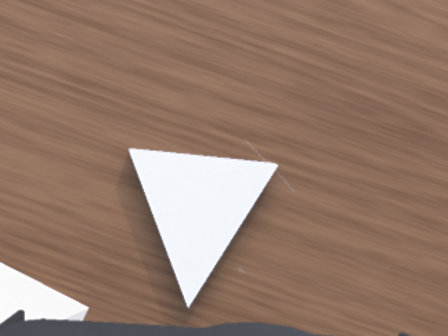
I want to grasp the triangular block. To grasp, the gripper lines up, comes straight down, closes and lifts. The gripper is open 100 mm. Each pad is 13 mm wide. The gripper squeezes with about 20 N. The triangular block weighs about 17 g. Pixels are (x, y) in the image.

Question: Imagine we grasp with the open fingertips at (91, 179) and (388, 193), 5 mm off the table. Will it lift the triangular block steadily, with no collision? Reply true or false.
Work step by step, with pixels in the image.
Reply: Way in: clear.
The fingers overlap it by 10 mm from their tips.
Width at the pads: 45 mm
Once gripped, the pads press on it about 5° from head-on.
Weight: about 17 g
Center of mass: (197, 205), 7 mm horizontally from the middle of where it's gripped
The pads can hold that.
Answer: true
